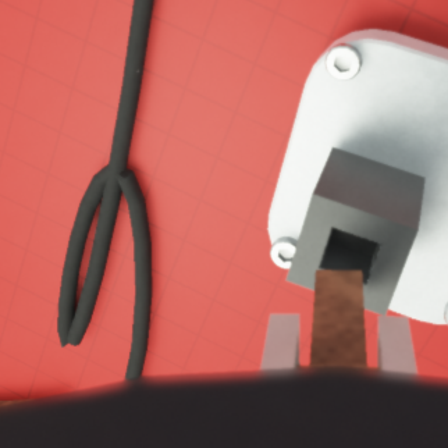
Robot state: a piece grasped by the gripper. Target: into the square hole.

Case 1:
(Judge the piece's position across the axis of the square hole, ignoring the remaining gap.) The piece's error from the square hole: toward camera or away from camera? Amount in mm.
Away from camera, 3.7 mm.

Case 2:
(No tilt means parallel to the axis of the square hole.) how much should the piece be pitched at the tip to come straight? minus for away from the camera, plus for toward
+8°

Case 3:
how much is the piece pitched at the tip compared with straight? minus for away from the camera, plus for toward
-8°

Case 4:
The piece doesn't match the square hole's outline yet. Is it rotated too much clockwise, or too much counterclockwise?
It's rotated too much counterclockwise.

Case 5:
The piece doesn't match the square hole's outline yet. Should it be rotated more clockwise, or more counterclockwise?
It should be rotated more clockwise.

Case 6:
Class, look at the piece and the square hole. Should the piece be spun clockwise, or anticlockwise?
clockwise

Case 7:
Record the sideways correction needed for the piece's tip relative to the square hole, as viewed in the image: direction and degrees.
Right, 8°

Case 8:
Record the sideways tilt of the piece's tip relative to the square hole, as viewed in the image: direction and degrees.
Left, 8°

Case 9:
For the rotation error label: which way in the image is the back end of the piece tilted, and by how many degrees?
Right, 8°
